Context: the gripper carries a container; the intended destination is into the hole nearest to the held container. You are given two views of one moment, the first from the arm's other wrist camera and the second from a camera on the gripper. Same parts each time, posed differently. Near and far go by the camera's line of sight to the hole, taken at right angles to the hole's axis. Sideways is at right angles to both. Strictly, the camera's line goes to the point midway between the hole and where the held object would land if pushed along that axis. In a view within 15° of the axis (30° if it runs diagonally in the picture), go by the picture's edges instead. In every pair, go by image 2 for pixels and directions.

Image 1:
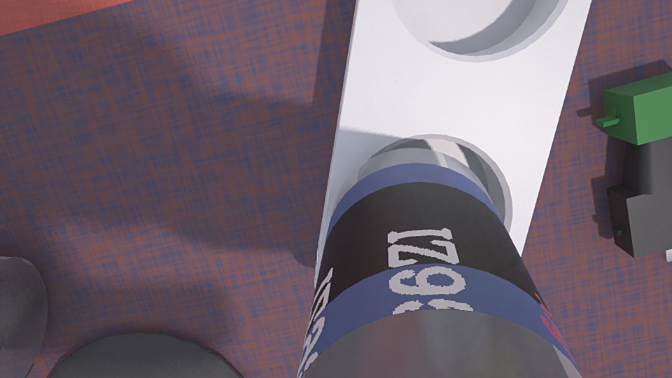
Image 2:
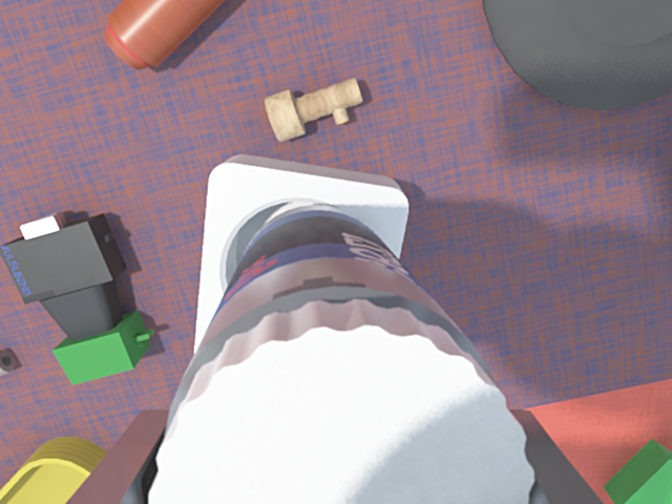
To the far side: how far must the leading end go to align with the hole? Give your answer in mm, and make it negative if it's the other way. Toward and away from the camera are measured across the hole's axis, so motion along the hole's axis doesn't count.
+1.4
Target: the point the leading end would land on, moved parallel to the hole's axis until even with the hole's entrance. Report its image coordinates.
(316, 275)
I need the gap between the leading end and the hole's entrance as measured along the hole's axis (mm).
3.8

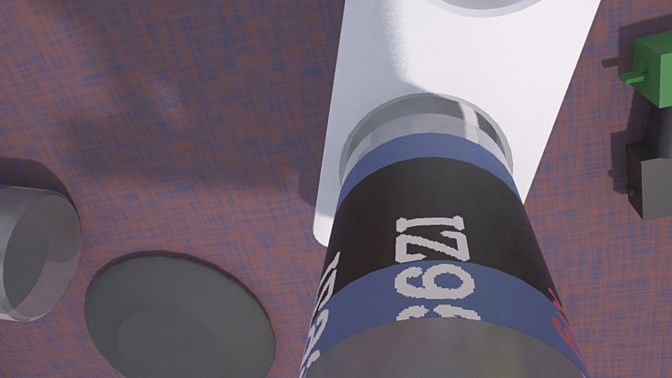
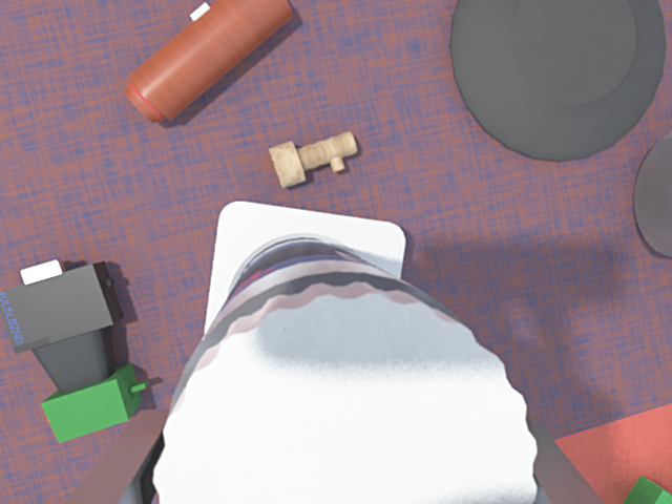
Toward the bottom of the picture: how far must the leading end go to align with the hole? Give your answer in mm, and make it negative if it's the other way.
+0.4
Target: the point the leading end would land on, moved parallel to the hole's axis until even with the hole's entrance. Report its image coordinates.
(304, 308)
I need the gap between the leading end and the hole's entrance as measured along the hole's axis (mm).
9.2

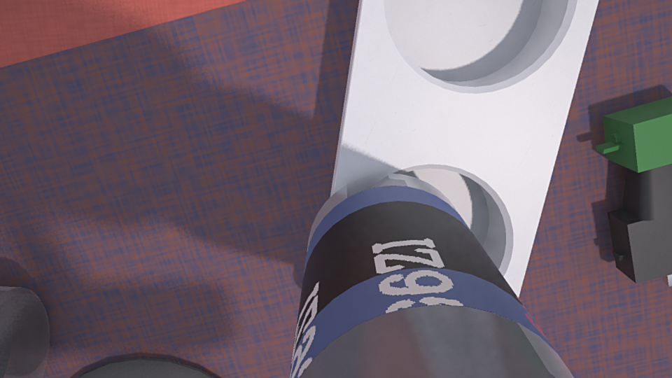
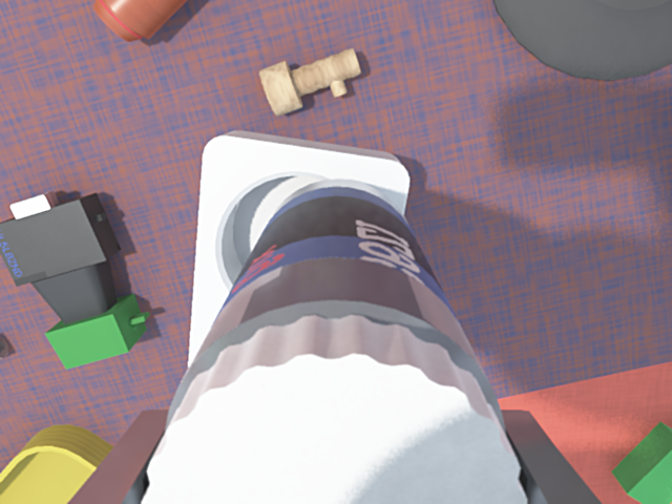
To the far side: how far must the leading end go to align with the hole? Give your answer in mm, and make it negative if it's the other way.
+2.2
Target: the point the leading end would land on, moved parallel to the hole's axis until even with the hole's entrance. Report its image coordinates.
(337, 252)
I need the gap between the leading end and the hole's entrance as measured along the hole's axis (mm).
0.2

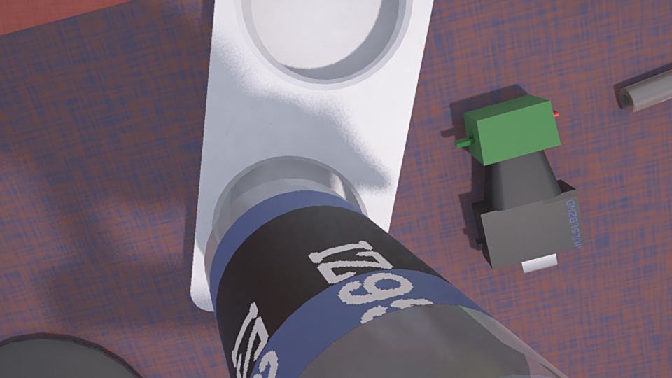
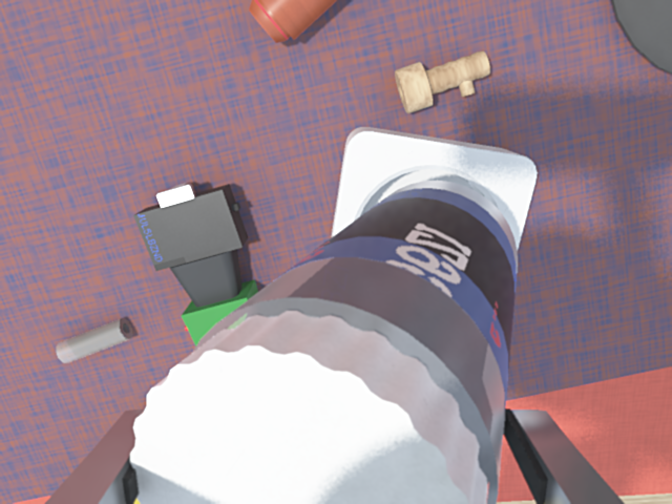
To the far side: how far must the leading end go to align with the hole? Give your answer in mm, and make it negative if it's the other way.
+0.2
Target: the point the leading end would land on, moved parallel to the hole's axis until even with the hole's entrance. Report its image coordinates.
(426, 241)
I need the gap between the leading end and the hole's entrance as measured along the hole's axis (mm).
20.5
